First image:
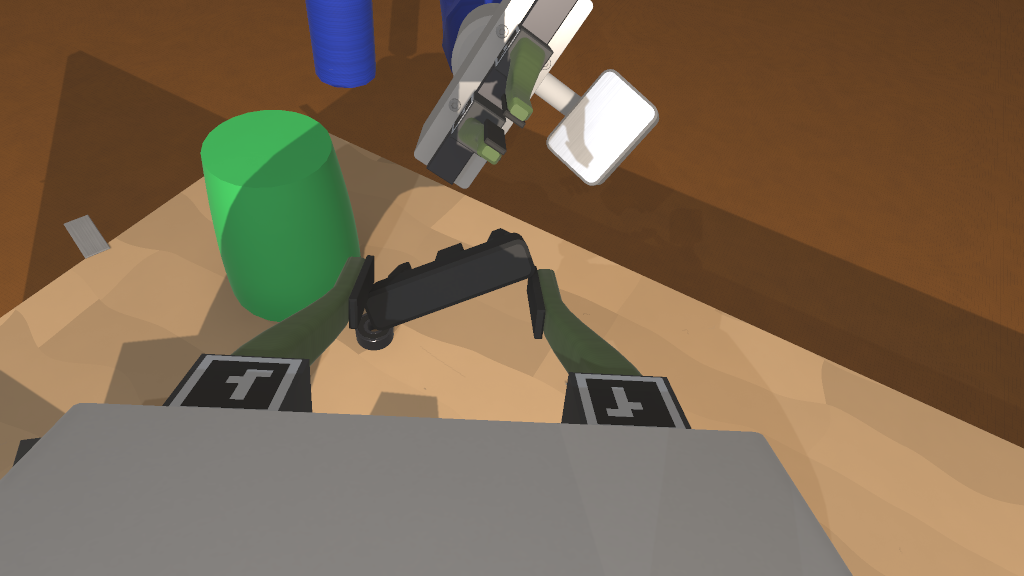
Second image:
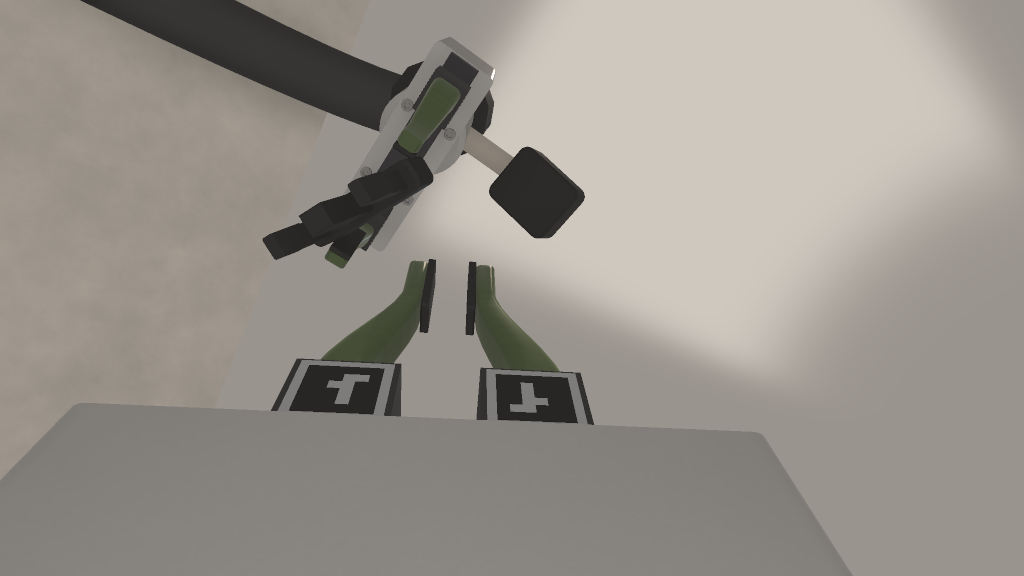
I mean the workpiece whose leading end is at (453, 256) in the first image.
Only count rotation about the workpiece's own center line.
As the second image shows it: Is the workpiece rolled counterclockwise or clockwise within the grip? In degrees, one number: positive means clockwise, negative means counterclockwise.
+24
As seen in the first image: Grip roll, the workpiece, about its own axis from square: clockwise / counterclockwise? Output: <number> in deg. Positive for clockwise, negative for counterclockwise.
-24
